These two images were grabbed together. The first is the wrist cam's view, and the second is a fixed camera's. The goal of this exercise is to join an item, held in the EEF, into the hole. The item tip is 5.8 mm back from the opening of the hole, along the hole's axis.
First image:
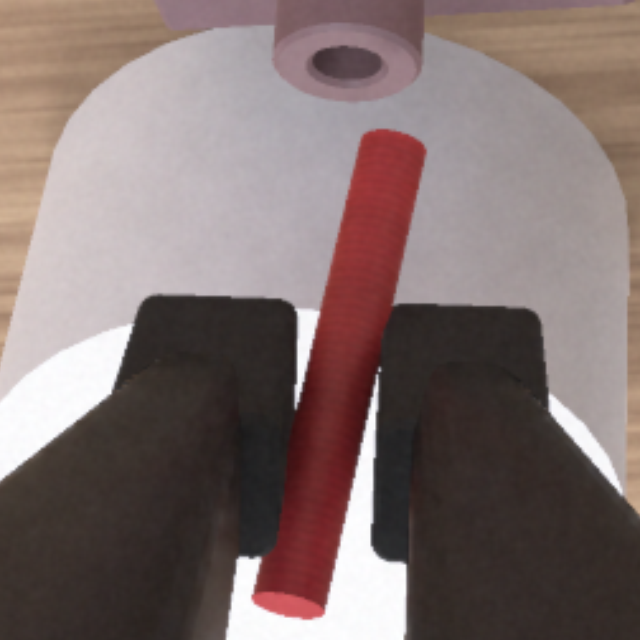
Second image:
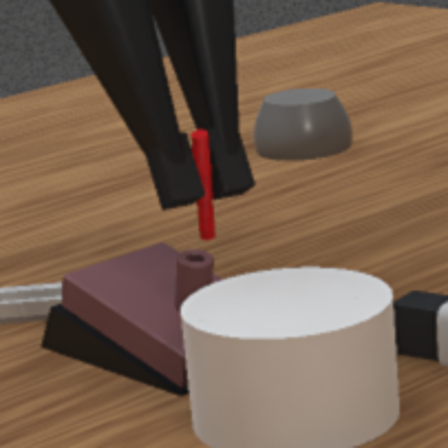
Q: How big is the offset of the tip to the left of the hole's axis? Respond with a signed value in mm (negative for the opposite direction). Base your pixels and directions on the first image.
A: -3.3
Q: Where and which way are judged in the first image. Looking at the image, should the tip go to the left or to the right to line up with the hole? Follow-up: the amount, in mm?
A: left, 3.3 mm
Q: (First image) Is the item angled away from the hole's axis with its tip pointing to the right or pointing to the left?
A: right
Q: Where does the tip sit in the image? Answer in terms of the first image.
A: (393, 146)
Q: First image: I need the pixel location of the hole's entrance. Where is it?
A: (347, 67)
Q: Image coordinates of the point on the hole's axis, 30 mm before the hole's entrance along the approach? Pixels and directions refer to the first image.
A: (321, 500)
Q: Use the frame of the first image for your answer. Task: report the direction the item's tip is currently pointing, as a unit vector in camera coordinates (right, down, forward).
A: [0.17, -0.83, 0.53]
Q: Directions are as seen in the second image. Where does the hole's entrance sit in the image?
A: (195, 257)
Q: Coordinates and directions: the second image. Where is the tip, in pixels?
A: (207, 235)
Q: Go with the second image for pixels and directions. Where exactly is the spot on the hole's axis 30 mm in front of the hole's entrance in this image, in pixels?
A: (202, 155)
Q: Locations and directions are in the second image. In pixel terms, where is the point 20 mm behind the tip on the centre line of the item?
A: (202, 171)
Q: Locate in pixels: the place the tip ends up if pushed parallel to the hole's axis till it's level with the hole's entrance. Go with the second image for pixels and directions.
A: (206, 255)
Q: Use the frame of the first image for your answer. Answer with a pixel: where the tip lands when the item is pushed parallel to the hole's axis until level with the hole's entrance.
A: (397, 69)
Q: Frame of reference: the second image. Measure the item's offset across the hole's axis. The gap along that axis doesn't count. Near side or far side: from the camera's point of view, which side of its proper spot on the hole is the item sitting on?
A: Far side
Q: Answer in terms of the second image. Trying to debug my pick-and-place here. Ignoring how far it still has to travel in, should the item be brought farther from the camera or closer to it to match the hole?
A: Closer
